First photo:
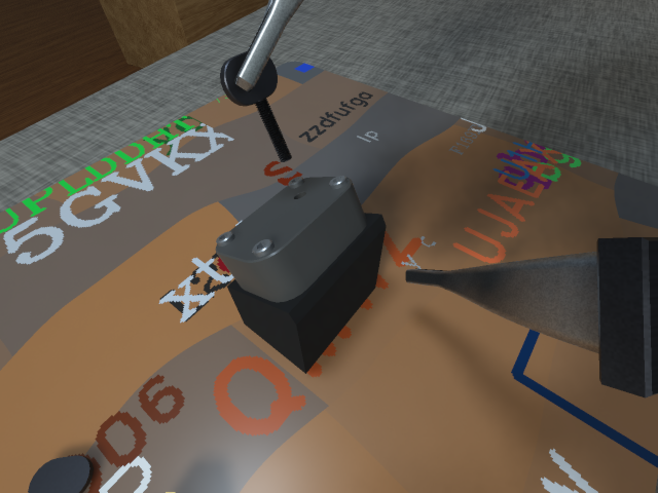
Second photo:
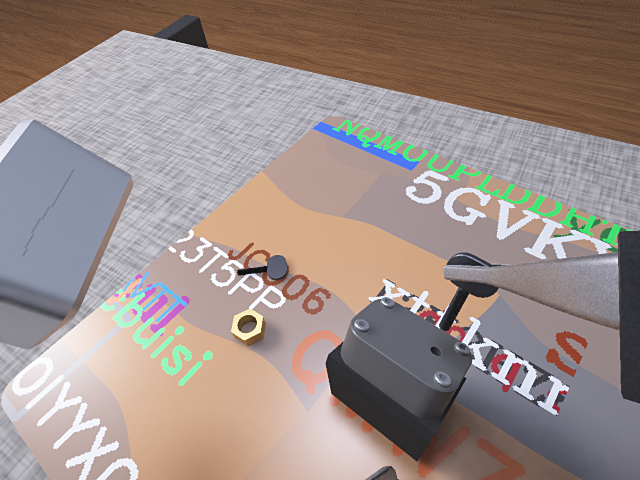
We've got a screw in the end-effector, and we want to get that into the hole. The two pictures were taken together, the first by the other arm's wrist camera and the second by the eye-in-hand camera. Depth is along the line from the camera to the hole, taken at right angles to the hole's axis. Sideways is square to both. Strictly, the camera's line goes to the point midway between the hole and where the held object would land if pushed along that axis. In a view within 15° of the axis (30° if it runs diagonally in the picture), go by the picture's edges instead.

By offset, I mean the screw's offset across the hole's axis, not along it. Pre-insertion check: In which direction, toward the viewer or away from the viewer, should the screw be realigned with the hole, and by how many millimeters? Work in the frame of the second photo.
Away from the viewer, 3.6 mm

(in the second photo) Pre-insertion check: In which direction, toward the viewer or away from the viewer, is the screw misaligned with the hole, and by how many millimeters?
Toward the viewer, 3.6 mm

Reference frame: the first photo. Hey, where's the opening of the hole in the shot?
(300,195)

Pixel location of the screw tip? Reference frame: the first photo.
(286,159)

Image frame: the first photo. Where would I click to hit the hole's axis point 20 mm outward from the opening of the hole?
(272,140)

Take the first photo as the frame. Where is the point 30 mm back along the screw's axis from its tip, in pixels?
(240,55)

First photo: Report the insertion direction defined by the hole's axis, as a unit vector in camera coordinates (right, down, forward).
[0.37, 0.77, 0.51]

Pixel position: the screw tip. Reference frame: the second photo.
(443,327)

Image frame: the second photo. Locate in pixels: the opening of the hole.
(436,351)

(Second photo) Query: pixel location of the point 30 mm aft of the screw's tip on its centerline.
(479,261)

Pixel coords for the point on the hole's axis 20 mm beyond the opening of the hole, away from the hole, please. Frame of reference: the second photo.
(456,311)

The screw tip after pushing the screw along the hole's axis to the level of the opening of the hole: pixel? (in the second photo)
(430,354)

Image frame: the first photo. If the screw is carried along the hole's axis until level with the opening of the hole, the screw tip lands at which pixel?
(304,197)
